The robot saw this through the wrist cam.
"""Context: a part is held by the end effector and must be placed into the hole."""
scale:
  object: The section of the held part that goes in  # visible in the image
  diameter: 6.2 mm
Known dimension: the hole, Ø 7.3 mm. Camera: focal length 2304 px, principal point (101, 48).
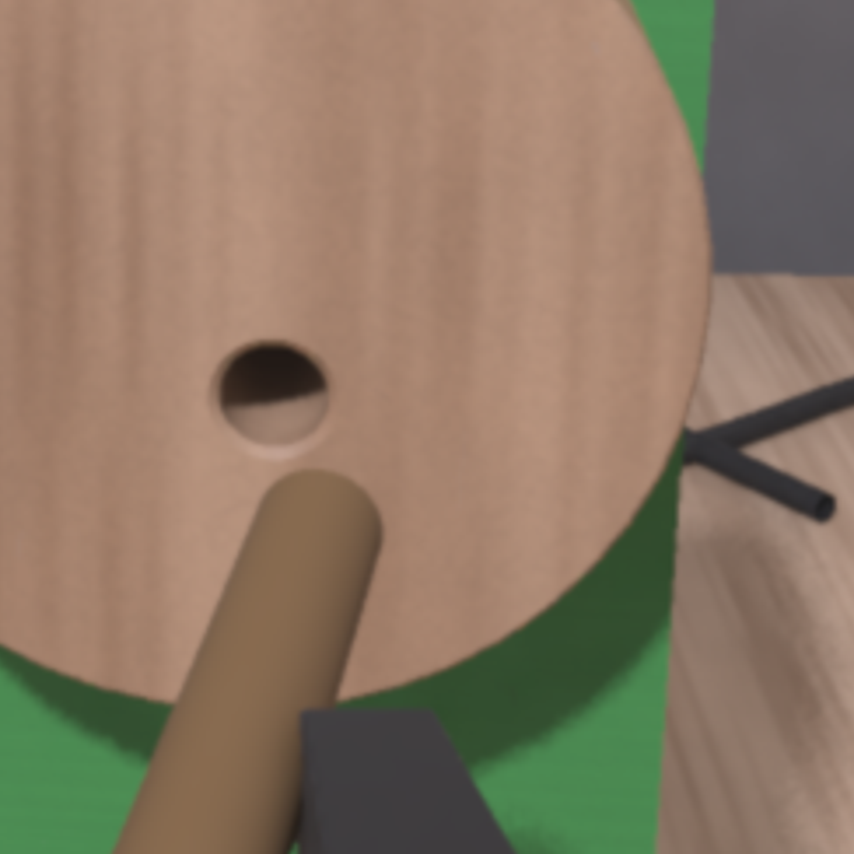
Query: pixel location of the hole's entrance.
(273, 399)
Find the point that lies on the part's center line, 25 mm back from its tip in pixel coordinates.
(221, 802)
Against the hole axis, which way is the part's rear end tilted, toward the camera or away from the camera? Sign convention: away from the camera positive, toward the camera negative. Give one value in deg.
0
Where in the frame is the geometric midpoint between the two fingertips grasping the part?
(130, 794)
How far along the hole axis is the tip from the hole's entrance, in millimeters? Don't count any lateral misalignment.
37.5 mm
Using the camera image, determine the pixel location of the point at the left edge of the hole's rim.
(218, 394)
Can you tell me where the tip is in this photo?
(321, 521)
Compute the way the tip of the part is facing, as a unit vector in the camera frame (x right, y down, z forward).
[0.24, -0.24, 0.94]
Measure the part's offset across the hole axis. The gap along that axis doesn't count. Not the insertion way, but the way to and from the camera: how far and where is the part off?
10.2 mm too close to the camera
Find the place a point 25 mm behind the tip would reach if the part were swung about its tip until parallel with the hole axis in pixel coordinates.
(305, 816)
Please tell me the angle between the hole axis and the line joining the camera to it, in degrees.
23°
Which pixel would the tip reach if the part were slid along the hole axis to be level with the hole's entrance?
(335, 258)
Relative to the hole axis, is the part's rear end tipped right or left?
left
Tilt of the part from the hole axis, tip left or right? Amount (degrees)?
right, 7°
